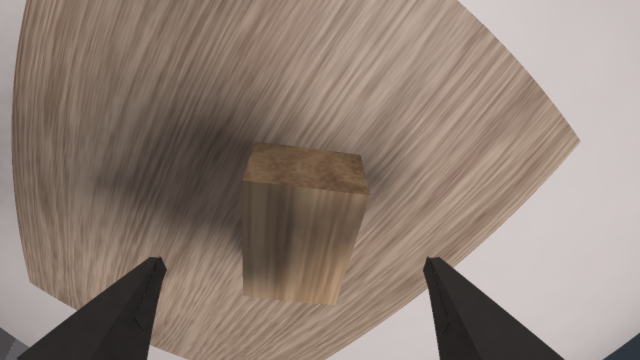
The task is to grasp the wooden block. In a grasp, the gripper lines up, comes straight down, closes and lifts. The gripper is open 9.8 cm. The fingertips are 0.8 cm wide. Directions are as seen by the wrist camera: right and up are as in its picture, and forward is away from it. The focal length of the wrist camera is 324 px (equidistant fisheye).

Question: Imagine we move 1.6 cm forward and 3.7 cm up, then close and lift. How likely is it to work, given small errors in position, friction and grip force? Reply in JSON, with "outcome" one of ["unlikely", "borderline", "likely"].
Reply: {"outcome": "borderline"}
